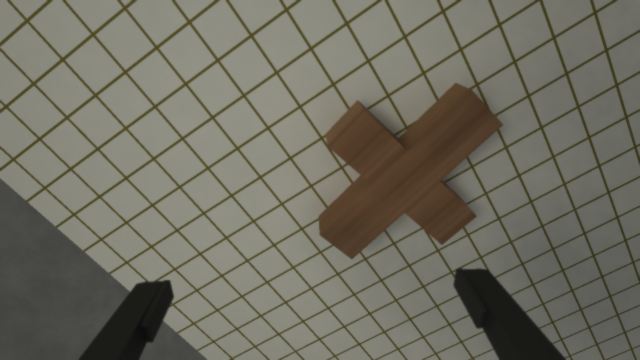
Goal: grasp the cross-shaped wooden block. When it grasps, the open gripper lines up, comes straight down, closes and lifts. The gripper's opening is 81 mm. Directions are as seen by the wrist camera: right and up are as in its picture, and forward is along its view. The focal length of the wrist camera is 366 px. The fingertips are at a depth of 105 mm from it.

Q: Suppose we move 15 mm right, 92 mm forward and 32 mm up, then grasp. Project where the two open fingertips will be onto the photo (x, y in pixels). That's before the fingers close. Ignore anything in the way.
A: (269, 177) and (419, 172)

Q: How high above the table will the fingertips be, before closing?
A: 6 mm

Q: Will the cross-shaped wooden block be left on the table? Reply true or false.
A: true

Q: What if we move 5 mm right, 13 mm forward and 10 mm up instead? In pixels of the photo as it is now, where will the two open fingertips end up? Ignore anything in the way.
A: (204, 244) and (454, 235)
